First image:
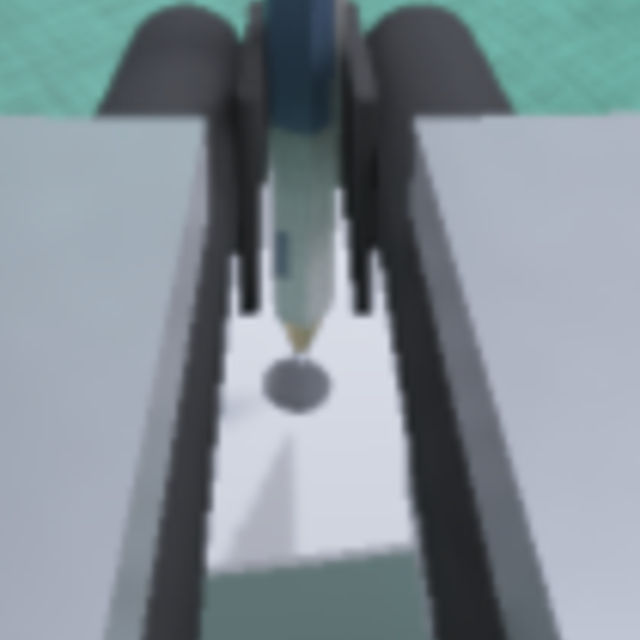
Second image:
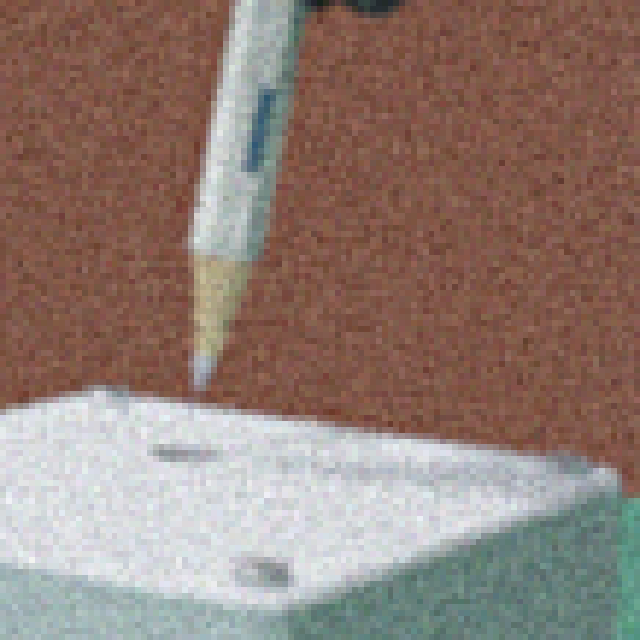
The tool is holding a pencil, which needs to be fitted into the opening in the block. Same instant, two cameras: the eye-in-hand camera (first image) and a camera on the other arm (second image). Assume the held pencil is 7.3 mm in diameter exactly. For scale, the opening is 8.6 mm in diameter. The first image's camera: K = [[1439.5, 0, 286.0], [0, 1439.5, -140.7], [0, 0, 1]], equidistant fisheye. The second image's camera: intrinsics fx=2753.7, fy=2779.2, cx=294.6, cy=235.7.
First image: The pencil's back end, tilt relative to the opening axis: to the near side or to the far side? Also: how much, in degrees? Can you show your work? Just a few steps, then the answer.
Leading end at x=301, y=360
50 mm back along its center line: x=303, y=94
If it were straight, that would be at x=351, y=45
The difference has a component of 50.9 px to the near side
At about 7.44 px/mm, that's 50.9 / 7.44 = 6.8 mm
Its back end leans asin(6.8 / 50) = 8° that way, so its leading end points to the far side
Final answer: Near side, 8°
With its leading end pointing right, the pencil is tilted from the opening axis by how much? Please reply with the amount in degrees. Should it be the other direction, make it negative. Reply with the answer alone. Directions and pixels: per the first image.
4
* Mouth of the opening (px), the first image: x=296, y=384
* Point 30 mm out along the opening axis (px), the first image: x=322, y=225
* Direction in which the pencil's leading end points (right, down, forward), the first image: [0.00, 0.75, 0.67]
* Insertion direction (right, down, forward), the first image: [-0.09, 0.82, 0.57]
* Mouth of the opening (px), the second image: x=189, y=454
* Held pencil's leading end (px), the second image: x=199, y=389
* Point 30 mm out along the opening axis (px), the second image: x=199, y=163
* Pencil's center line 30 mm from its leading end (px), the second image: x=254, y=101
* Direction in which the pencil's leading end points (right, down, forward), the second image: [-0.19, 0.98, 0.08]
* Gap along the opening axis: 6.7 mm
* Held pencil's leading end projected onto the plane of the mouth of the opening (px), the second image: x=197, y=453
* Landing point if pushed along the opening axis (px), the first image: x=295, y=392
